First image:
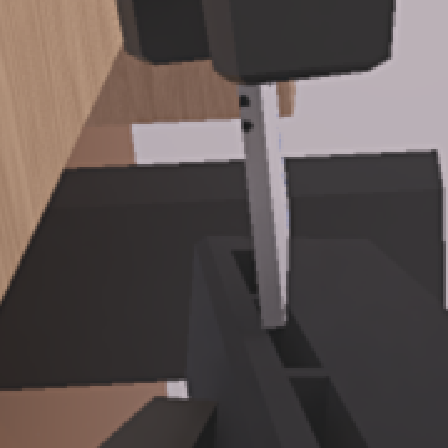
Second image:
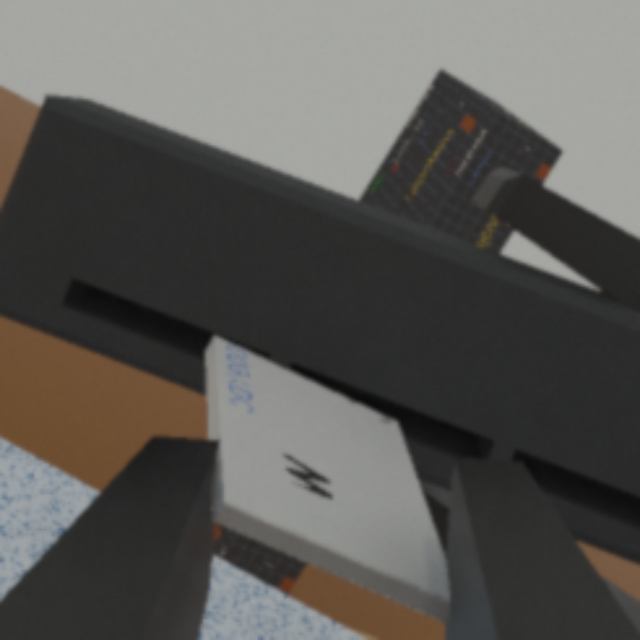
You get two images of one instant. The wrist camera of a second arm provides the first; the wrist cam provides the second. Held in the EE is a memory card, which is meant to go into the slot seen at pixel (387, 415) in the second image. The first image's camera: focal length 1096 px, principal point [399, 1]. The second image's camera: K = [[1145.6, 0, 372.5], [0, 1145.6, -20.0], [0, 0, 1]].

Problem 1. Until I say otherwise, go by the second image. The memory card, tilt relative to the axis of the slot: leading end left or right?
left
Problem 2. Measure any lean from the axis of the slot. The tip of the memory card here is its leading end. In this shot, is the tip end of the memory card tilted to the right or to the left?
It's tilted to the left.
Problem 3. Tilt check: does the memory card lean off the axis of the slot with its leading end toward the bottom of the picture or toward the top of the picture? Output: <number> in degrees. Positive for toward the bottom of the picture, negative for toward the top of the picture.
-15
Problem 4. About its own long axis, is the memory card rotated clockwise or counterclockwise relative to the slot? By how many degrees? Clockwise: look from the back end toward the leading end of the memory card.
9° clockwise
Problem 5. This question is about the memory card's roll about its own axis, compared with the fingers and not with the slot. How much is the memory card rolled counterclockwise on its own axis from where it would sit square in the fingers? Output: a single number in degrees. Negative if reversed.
-26
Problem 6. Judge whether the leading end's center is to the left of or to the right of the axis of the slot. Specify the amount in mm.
9.6 mm left
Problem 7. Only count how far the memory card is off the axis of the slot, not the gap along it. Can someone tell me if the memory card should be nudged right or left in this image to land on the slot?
It should be nudged right.
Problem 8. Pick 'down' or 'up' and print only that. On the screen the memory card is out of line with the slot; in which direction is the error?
up
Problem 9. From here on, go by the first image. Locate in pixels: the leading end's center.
[277, 269]
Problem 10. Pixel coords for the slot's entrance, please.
[284, 329]
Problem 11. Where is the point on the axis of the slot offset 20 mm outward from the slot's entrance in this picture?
[297, 124]
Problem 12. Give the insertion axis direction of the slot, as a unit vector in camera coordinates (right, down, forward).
[-0.06, 1.00, -0.05]
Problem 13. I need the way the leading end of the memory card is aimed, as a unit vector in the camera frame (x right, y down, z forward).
[0.06, 0.97, 0.25]
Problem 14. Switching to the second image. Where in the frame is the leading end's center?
[303, 387]
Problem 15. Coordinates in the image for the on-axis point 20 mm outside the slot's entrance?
[386, 465]
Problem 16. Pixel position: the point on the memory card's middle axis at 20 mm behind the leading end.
[323, 486]
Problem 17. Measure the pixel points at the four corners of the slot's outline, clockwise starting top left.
[291, 361], [495, 440], [485, 470], [280, 390]
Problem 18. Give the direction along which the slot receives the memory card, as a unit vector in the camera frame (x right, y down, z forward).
[0.02, 0.13, 0.99]
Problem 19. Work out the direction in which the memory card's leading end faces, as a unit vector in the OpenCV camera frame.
[-0.16, -0.14, 0.98]
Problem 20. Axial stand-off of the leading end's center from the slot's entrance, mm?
3.7 mm
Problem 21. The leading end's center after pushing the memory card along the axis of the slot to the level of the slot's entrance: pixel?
[305, 380]
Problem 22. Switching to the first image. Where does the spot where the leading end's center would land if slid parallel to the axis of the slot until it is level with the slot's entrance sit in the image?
[275, 304]
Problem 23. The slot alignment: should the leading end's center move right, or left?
right
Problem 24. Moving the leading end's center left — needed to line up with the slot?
no
